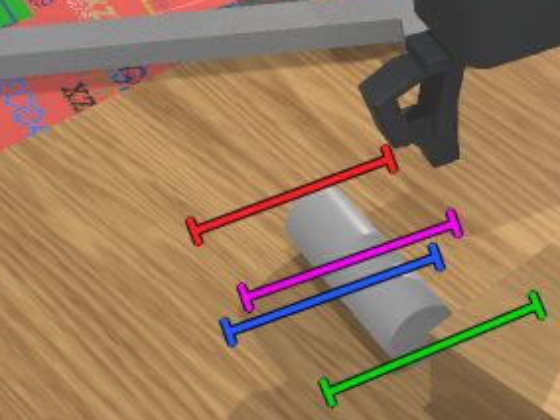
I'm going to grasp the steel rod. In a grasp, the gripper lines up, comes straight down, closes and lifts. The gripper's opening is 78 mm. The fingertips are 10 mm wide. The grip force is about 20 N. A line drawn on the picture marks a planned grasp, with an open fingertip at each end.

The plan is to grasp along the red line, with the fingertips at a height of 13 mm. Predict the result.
The fingers miss it, and close on air.
